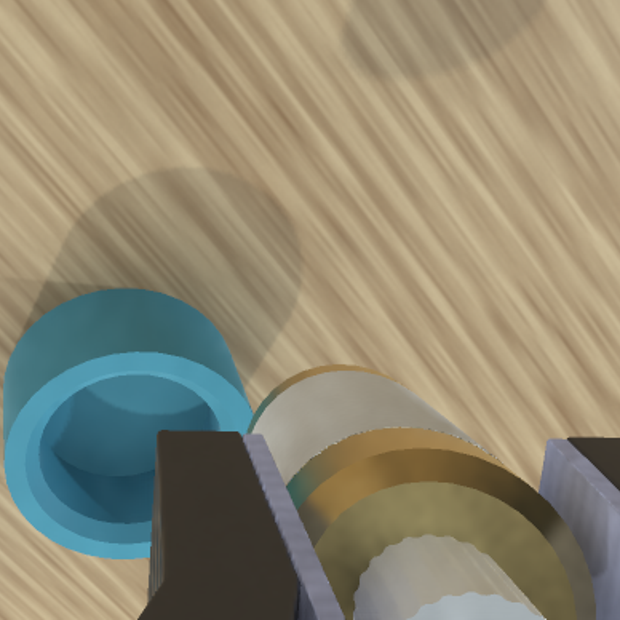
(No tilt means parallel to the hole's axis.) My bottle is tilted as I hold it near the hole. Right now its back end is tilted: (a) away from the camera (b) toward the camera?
b
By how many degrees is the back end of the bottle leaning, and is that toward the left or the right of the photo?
2°, toward the left.
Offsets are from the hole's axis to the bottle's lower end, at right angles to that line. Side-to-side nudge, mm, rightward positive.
-26 mm
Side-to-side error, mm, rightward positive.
26 mm
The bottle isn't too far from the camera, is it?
No, it isn't.
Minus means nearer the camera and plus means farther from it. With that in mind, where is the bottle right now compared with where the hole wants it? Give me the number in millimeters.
-6 mm
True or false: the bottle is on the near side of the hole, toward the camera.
True
